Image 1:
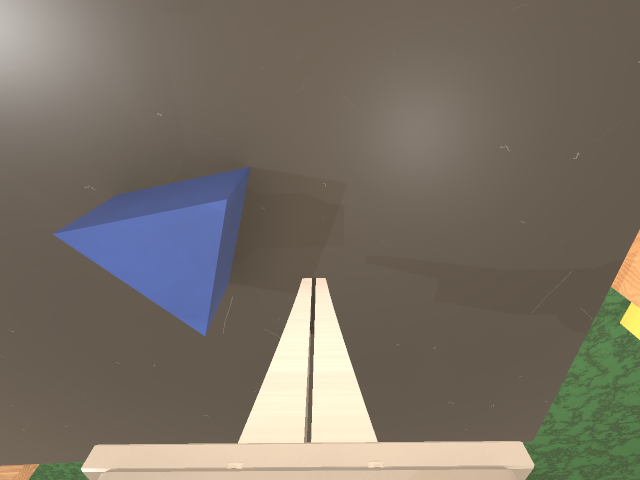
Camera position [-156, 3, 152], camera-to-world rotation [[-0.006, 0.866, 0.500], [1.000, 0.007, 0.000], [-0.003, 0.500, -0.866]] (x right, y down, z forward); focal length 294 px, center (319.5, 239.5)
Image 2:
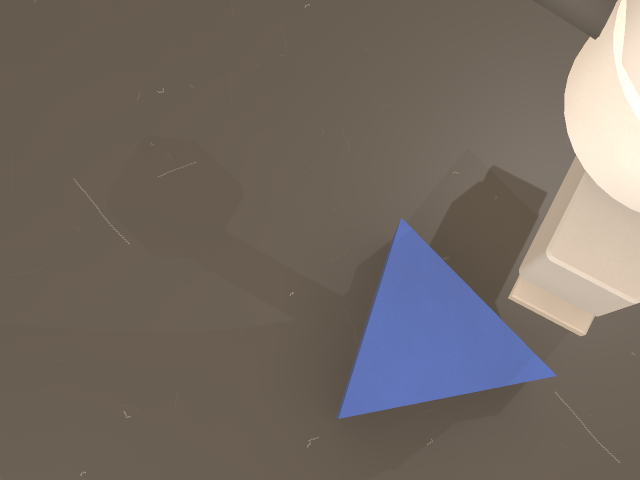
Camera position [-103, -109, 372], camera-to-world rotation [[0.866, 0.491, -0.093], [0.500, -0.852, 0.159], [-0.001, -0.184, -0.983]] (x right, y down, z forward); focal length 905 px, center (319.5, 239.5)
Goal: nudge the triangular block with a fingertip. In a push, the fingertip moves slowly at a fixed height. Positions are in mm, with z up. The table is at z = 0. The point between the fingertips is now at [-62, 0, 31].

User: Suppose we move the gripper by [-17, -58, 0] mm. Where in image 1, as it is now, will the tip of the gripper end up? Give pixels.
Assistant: [193, 251]

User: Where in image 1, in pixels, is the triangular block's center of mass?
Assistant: [183, 238]

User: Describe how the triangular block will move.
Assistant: It slides along with almost no turn.

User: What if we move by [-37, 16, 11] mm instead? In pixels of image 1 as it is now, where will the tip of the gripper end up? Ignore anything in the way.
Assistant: [351, 226]

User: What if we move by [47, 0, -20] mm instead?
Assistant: [314, 319]
